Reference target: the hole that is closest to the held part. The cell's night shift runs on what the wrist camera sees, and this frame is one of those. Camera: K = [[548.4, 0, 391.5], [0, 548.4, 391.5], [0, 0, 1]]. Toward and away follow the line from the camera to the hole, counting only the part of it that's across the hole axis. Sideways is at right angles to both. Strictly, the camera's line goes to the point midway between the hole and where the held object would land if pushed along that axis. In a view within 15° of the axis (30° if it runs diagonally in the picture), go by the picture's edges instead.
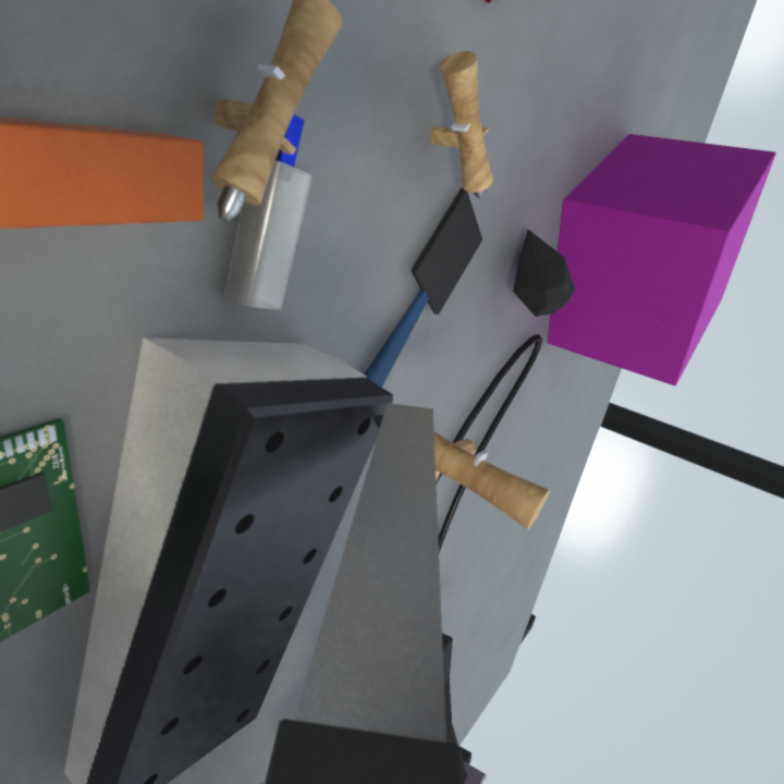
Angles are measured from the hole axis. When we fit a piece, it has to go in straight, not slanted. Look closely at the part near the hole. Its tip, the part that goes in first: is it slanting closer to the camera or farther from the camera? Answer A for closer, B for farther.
A

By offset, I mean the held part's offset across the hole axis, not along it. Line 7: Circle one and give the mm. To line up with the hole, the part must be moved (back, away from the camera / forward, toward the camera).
Forward, toward the camera, 1.9 mm

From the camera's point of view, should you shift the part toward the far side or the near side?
The near side

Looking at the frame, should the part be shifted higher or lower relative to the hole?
Lower

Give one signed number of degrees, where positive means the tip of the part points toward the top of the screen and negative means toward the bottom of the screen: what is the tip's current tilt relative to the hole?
-4

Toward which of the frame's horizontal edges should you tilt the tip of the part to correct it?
Toward the top edge

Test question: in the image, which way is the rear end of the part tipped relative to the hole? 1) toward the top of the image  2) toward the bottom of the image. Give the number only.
1
